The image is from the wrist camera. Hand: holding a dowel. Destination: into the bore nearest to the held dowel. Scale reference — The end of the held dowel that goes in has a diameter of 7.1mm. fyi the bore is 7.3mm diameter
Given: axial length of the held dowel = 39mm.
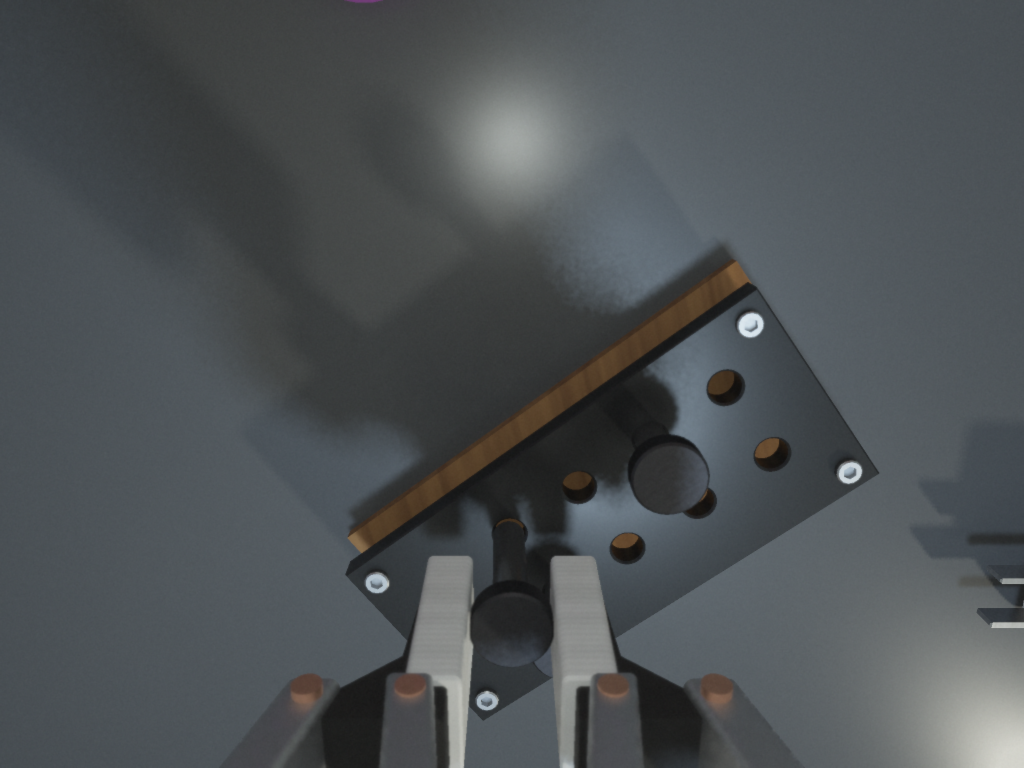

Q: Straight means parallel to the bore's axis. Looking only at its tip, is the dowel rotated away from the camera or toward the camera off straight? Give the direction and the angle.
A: Away from the camera, 2.4°
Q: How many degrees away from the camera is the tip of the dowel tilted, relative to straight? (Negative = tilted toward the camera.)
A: 2.4°
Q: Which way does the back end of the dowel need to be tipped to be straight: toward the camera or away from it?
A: The back end needs to be tipped away from the camera.
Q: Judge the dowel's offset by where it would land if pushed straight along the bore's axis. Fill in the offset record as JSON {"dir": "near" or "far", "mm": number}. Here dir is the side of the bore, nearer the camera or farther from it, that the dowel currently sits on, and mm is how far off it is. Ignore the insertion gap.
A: {"dir": "near", "mm": 0.7}
